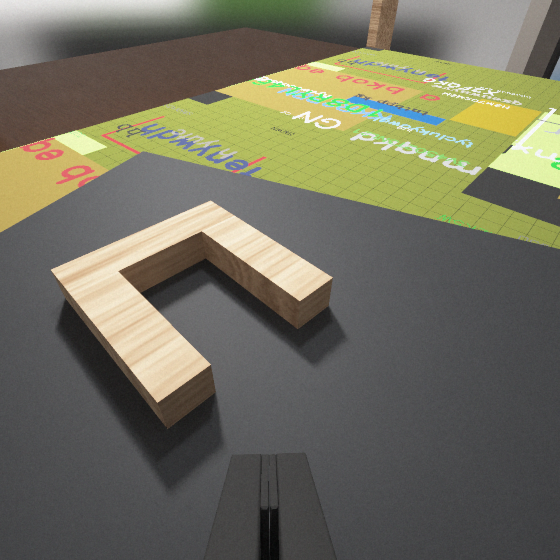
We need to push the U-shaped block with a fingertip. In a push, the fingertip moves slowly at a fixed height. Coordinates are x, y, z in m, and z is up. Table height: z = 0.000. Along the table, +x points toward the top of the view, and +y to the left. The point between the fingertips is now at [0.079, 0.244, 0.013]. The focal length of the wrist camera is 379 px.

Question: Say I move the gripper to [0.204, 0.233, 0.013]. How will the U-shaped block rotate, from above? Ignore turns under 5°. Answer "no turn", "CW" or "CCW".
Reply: CCW
